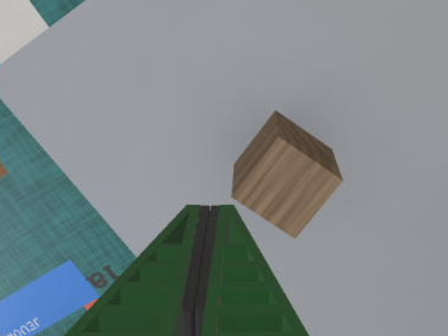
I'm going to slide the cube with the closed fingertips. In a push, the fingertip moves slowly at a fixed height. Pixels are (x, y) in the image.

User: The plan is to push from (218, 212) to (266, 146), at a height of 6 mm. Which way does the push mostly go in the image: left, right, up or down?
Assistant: up

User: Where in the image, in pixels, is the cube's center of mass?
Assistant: (284, 171)

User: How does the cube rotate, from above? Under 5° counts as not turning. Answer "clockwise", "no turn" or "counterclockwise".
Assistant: clockwise
